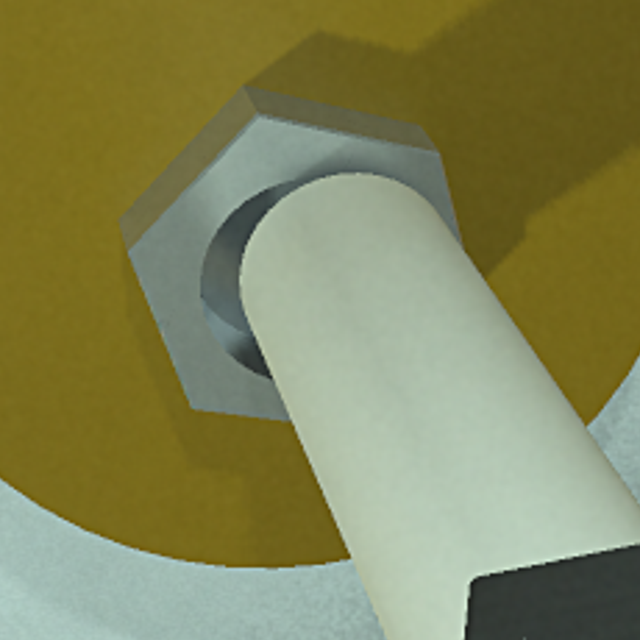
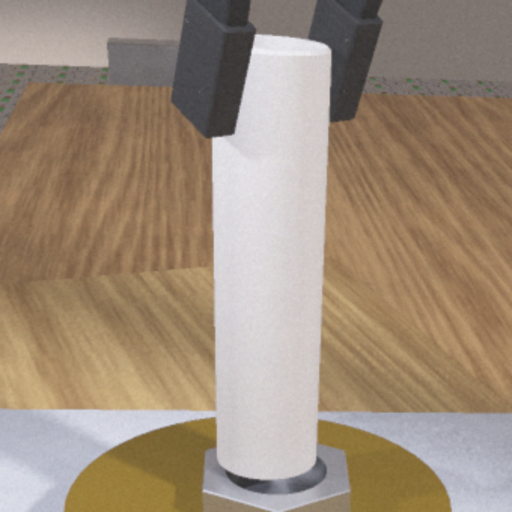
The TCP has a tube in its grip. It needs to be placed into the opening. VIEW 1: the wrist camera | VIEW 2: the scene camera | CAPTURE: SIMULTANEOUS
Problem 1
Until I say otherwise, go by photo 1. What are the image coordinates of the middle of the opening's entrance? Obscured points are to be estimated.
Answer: (313, 285)

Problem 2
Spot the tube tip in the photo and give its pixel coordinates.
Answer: (349, 277)

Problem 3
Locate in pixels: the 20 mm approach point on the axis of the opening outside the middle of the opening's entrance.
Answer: (345, 351)

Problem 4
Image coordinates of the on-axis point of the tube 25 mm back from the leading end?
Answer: (399, 366)

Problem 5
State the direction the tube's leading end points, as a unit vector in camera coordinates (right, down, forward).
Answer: [-0.37, -0.60, 0.71]

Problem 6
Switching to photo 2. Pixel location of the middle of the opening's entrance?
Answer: (276, 469)

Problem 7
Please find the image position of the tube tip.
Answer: (266, 456)

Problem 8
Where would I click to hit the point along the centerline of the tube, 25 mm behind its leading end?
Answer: (267, 380)

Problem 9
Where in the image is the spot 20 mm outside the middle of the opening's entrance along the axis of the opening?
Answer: (276, 409)

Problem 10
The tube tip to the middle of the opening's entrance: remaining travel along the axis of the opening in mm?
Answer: 2.2 mm

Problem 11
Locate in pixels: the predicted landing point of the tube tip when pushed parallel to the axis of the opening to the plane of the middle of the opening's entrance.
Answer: (266, 463)

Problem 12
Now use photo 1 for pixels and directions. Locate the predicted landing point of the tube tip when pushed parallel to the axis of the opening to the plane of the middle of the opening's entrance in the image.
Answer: (346, 271)

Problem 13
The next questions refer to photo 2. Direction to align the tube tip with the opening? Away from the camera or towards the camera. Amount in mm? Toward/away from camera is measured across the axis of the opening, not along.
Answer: 3.9 mm towards

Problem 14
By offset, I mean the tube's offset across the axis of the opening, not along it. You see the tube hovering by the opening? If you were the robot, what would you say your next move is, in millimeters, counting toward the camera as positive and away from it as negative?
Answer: +3.9 mm

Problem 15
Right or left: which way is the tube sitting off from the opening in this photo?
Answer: left

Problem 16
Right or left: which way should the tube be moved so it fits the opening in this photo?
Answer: right

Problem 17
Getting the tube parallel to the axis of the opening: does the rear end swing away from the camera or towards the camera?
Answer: Towards

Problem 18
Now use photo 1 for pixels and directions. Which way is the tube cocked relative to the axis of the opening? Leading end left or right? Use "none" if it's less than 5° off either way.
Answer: none
